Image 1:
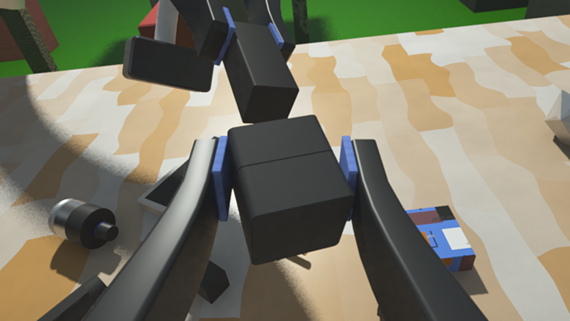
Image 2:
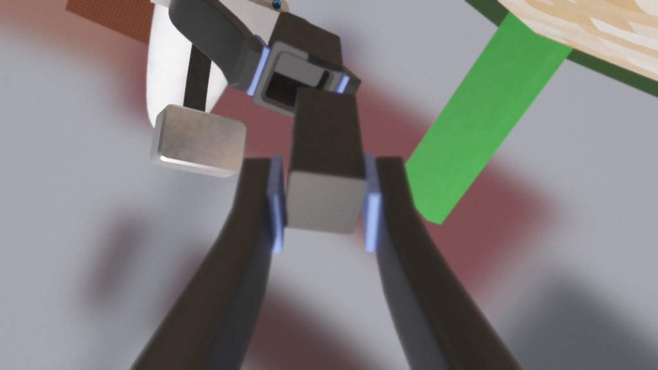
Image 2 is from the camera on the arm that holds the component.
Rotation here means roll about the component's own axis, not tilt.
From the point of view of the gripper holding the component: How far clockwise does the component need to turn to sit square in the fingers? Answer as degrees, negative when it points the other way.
-10

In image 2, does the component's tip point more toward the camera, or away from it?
away

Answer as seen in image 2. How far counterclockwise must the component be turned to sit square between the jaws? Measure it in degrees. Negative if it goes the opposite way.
10
